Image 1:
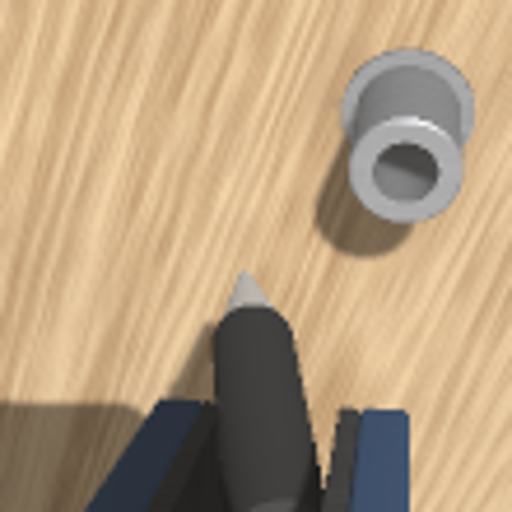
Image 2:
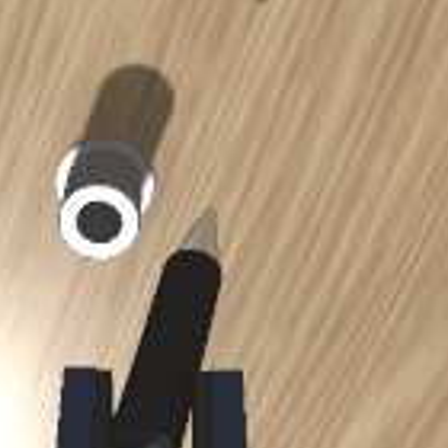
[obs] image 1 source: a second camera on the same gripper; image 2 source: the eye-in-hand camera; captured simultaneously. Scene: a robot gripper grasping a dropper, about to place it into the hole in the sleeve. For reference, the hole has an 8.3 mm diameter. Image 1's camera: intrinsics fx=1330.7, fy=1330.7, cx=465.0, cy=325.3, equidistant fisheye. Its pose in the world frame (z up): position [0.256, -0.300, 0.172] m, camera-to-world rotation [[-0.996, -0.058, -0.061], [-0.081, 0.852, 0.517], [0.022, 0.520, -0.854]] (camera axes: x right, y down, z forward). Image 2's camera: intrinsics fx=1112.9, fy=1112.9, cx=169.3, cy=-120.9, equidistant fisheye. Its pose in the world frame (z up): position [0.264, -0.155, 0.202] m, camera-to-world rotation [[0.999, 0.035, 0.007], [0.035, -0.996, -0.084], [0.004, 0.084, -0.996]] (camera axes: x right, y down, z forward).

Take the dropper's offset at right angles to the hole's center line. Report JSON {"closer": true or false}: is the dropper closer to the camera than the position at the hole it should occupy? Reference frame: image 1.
{"closer": false}
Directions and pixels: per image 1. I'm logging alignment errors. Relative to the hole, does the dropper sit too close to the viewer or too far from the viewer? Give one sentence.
It sits too far from the viewer.
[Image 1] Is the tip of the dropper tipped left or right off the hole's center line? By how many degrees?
left, 9 degrees
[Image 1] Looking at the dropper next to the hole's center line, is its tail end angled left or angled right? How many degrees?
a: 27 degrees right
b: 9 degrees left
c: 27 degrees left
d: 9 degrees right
d
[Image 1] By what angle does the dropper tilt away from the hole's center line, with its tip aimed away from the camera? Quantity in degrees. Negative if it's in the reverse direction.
9
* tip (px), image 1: (244, 276)
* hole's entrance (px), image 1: (405, 173)
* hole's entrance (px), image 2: (99, 222)
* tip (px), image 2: (210, 209)
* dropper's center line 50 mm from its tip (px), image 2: (155, 405)
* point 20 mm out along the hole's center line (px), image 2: (91, 270)
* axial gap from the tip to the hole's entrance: 13.5 mm
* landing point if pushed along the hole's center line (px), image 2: (207, 180)
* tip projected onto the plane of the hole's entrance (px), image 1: (257, 225)
